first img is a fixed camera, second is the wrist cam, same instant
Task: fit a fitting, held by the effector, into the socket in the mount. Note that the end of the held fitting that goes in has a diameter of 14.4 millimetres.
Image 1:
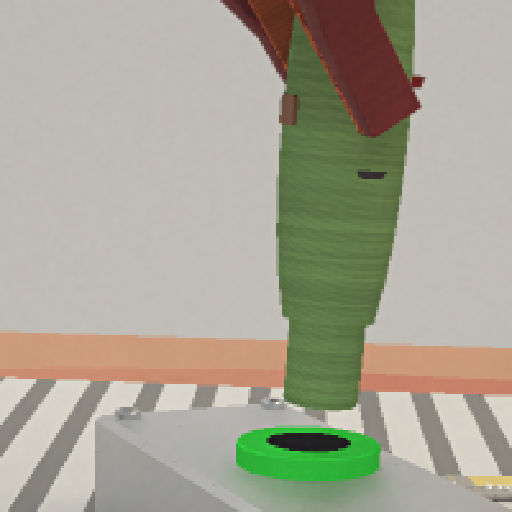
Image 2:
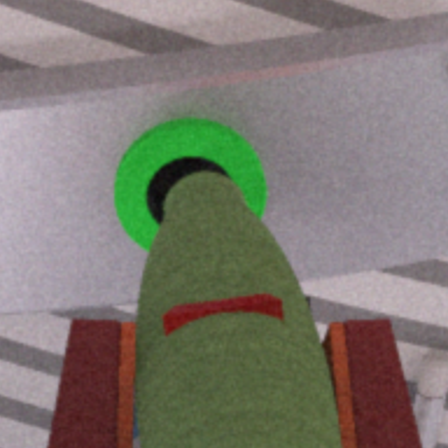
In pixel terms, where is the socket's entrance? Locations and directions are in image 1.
(308, 441)
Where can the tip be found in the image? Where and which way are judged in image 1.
(320, 402)
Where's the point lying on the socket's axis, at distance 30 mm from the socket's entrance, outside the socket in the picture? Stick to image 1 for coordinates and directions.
(314, 286)
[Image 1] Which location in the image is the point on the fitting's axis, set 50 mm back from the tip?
(344, 135)
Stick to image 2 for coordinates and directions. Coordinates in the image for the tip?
(205, 208)
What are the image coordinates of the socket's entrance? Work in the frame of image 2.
(190, 197)
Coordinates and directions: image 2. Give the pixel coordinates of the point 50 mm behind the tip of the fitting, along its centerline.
(226, 347)
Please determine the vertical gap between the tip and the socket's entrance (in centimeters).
0.81 cm
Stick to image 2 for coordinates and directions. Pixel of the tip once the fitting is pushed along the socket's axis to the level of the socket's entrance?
(202, 190)
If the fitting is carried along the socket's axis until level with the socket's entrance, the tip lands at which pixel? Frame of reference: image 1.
(318, 443)
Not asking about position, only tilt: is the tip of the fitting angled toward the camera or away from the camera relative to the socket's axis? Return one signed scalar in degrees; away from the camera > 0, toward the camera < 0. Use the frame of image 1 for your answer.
-1
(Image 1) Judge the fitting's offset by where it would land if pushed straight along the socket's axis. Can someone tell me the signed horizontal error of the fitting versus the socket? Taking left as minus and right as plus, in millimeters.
+2.0 mm
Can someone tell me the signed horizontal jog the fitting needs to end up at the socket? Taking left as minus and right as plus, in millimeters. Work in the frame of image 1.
-2.0 mm
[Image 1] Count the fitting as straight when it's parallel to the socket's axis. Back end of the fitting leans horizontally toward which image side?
Right
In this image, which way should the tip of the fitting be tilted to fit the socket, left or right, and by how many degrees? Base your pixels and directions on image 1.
Right, 3 degrees
